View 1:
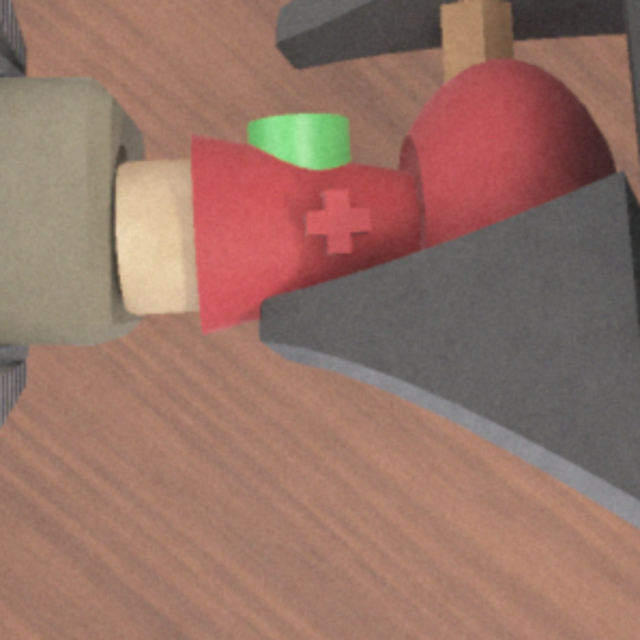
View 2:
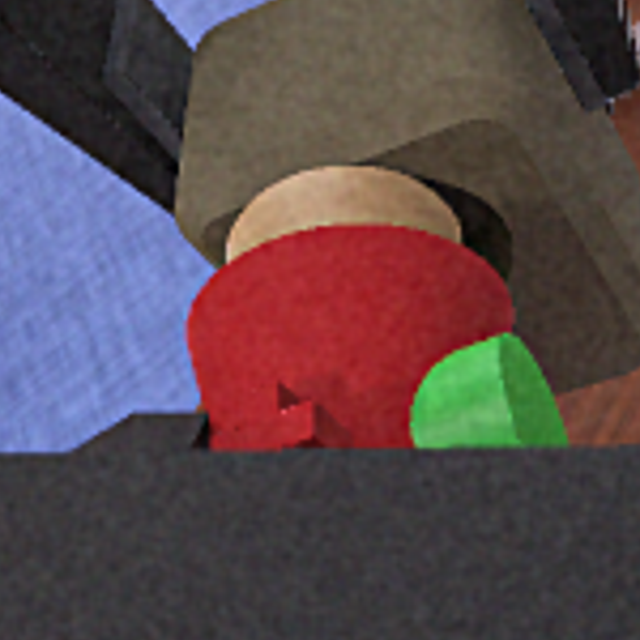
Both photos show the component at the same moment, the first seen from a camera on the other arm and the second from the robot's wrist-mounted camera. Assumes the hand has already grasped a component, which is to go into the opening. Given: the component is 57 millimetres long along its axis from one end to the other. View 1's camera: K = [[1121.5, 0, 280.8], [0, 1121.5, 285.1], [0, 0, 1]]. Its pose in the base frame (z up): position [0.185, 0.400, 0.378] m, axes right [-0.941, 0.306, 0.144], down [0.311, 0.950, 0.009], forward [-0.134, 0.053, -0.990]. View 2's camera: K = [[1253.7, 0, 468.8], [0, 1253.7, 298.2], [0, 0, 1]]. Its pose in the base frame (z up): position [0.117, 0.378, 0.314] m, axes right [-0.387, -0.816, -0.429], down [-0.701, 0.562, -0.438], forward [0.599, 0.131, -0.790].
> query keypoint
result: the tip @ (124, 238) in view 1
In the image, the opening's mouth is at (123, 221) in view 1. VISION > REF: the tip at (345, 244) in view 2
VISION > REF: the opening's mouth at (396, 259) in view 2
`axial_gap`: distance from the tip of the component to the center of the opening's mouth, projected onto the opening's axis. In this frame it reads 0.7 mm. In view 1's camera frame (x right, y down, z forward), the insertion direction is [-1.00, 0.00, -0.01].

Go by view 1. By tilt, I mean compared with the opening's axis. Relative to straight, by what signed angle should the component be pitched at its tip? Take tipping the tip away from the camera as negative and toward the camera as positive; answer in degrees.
-2°
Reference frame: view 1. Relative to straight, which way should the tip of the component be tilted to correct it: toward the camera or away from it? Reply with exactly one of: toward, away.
away
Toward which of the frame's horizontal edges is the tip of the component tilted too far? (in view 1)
Toward the bottom edge
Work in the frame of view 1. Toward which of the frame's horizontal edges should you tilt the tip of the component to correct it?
Toward the top edge
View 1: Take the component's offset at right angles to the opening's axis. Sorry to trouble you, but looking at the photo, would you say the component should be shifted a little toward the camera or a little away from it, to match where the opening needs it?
away
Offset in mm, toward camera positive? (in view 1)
4.3 mm
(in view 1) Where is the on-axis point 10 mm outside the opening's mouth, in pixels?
(204, 221)
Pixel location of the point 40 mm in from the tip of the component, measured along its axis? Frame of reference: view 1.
(455, 221)
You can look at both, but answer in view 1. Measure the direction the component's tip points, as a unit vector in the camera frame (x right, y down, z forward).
[-1.00, 0.05, -0.04]
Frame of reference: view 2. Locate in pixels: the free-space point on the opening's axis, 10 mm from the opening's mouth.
(399, 360)
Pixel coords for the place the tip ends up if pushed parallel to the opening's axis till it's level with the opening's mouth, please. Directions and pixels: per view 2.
(345, 238)
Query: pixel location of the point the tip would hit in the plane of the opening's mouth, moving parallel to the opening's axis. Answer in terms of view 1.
(118, 238)
